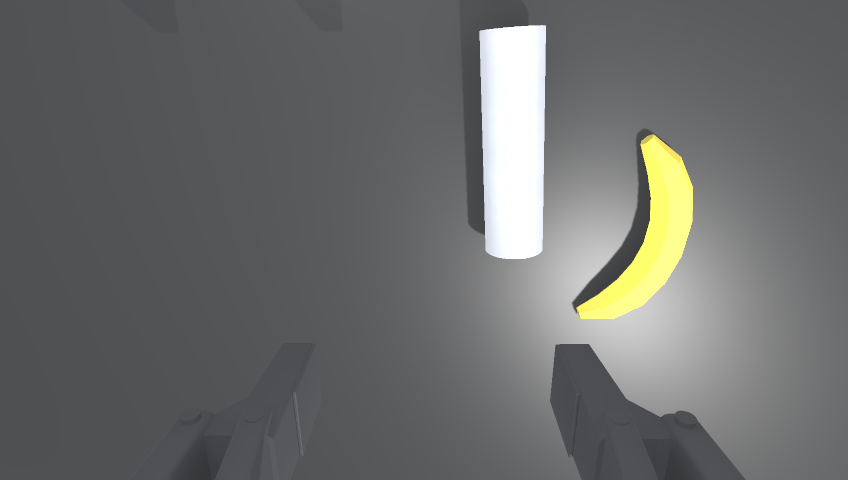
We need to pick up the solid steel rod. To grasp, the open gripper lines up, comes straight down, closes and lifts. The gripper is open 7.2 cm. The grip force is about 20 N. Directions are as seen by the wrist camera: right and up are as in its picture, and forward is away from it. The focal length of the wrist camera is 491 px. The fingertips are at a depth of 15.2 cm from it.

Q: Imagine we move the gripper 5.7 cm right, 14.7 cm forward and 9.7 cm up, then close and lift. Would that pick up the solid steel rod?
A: Yes

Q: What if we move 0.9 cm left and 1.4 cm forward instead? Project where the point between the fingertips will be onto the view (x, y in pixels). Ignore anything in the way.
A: (407, 360)

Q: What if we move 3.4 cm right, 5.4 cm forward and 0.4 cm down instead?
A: (513, 346)

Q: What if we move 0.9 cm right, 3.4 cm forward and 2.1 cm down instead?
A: (456, 404)

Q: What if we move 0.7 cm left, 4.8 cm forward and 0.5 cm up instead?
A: (414, 327)
